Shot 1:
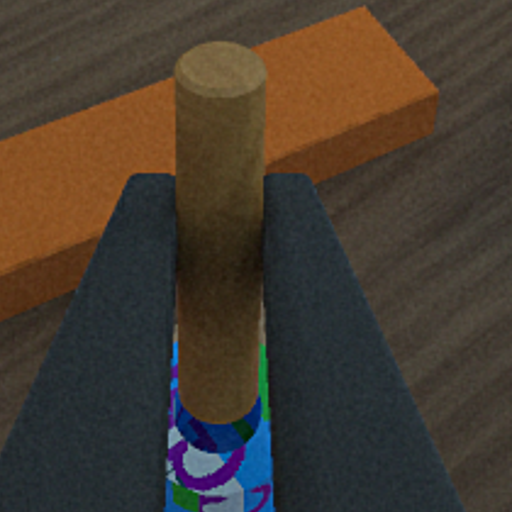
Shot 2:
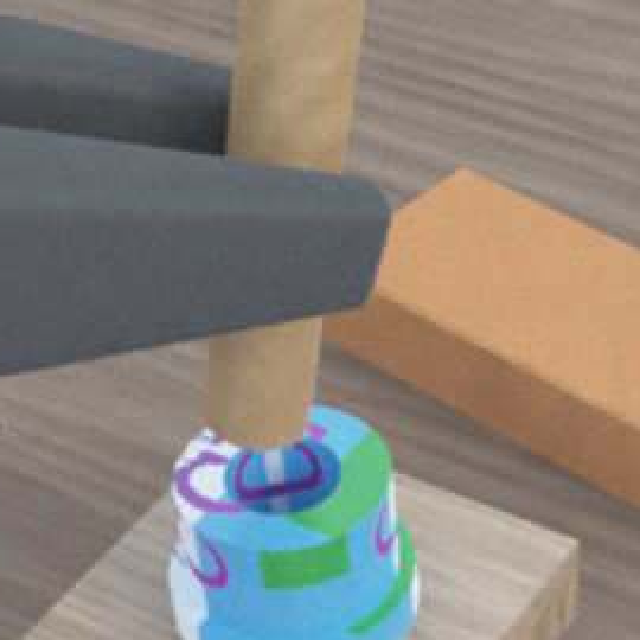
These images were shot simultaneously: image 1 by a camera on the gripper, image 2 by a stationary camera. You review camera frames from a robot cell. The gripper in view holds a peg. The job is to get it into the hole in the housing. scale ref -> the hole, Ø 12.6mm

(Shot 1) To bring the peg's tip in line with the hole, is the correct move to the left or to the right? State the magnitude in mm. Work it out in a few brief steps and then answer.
Bottom at [218, 392], hole at [217, 407]
Gap along the axis ≈ 7.9 mm
Pushed straight in, it lands at [218, 423]
Its miss has a component of 0.8 px to the right
Scale that way ≈ 7.15 px/mm
Offset = 0.8 / 7.15 = 0.1 mm
Answer: 0.1 mm left
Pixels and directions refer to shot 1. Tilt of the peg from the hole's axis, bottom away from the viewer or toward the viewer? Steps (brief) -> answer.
If it were straight, the peg would be seen about 29° from end-on
It's seen about 40° from end-on
Its tail end leans 40 - 29 = 11° away from the viewer, so its bottom points toward the viewer
Answer: toward
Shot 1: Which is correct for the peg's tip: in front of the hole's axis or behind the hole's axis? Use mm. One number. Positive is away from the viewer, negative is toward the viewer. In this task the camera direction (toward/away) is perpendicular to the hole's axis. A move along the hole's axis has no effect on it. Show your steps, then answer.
Shot 1: bottom at [218, 392], hole at [217, 407]
Shot 2: bottom at [255, 423], hole at [282, 474]
Let g be the gap along the axis, d the offset away from shot 1's camera, and s the offset to the right in shot 1
s ≈ 0.1 mm
In shot 1 it looks 1.8 mm out along the axis: 0.47 g + 0.88 d = 1.8
In shot 2 it looks 5.5 mm out along the axis: 0.75 g + 0.16 d - 0.64 s = 5.5
Solving: g = 7.9 mm, d = -2.2 mm
Answer: -2.2
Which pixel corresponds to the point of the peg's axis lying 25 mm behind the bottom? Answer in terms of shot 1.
[219, 248]
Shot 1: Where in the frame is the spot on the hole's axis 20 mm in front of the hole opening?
[217, 325]
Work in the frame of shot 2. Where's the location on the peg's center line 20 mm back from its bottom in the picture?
[274, 255]
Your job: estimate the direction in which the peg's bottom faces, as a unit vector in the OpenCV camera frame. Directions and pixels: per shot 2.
[-0.16, 0.74, 0.65]
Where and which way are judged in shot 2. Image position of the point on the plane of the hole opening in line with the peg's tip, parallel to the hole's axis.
[262, 481]
